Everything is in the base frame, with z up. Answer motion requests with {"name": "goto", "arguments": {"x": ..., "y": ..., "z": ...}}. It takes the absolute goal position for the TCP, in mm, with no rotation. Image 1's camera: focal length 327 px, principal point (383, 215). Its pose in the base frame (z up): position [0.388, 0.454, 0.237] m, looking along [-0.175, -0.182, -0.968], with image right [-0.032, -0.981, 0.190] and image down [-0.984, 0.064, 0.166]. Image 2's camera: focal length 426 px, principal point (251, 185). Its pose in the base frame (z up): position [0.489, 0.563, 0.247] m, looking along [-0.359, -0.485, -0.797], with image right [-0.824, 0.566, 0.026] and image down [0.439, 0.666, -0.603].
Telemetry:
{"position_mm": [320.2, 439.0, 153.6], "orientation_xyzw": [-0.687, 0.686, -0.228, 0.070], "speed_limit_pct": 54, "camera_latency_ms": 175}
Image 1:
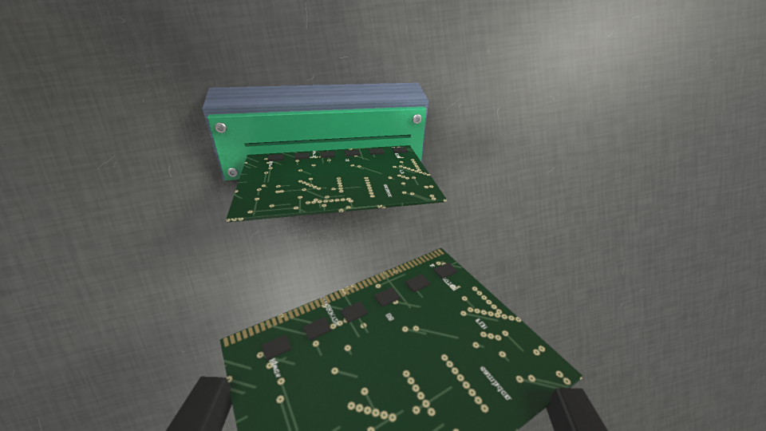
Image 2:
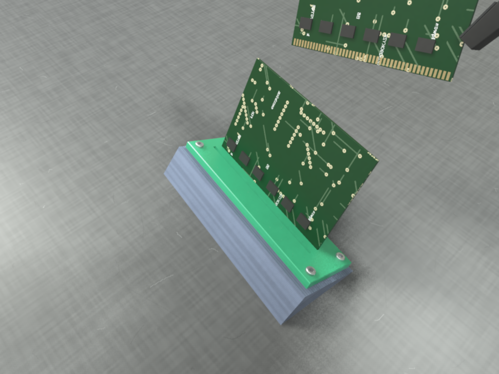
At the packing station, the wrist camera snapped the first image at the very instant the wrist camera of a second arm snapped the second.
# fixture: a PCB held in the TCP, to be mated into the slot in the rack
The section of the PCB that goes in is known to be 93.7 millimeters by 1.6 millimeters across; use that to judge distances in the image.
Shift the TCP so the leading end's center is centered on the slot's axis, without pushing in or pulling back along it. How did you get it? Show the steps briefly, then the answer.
Now at [320.2, 439.0, 153.6]
Move by [23.8, -1.2, 10.8]
x: 320.2 + 23.8 = 344.0
y: 439.0 - 1.2 = 437.8
z: 153.6 + 10.8 = 164.4
Final answer: {"name": "goto", "arguments": {"x": 344.0, "y": 437.8, "z": 164.4}}
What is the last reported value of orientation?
[-0.687, 0.686, -0.228, 0.070]
